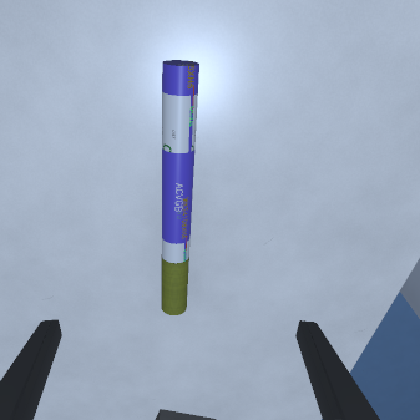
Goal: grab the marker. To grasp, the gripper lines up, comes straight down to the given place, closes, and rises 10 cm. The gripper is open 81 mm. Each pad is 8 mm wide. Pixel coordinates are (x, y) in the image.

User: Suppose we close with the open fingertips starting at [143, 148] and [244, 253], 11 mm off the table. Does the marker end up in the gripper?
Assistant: No.
